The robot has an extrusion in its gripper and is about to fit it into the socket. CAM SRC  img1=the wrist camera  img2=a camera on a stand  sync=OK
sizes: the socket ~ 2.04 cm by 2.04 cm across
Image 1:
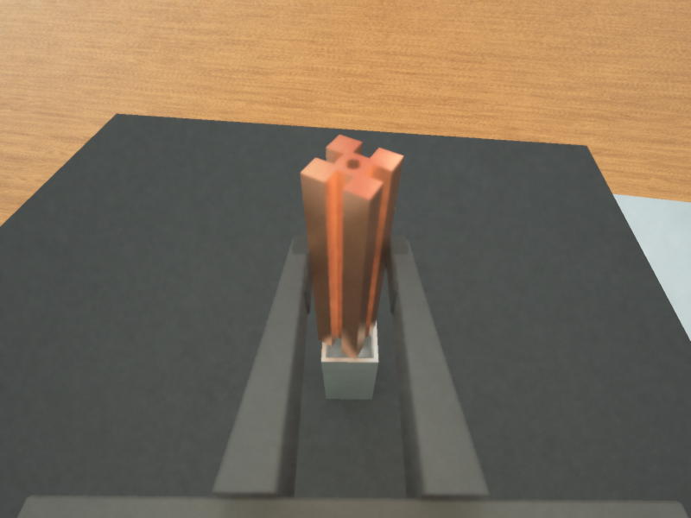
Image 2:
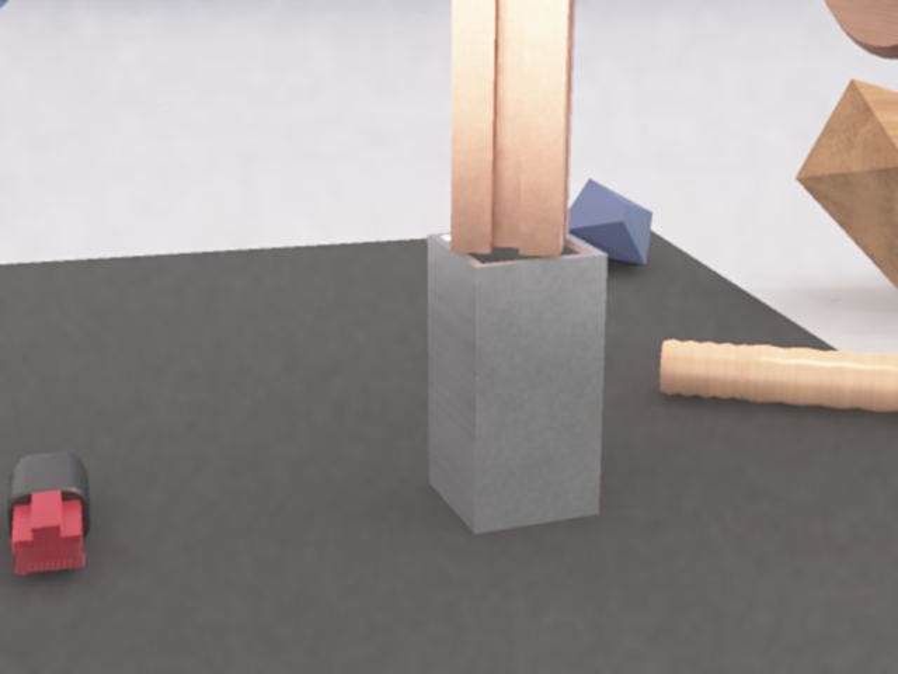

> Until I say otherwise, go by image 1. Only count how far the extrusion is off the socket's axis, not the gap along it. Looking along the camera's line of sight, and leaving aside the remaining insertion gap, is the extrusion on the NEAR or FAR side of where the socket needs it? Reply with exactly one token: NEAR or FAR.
FAR
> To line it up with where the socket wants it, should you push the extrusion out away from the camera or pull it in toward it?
Pull in
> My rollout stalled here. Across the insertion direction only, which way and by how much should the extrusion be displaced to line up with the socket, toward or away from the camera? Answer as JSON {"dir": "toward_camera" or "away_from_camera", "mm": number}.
{"dir": "toward_camera", "mm": 1.3}
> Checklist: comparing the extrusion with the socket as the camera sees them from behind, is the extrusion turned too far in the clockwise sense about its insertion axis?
Yes
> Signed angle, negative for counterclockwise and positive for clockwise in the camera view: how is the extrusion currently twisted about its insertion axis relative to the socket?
29°
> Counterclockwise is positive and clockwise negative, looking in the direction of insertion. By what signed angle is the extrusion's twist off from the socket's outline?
-29°
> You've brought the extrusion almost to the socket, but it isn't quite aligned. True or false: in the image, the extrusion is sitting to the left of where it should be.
True
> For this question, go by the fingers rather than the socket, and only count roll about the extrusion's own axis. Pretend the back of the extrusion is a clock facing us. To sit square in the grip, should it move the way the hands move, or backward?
It should move backward, 29°.
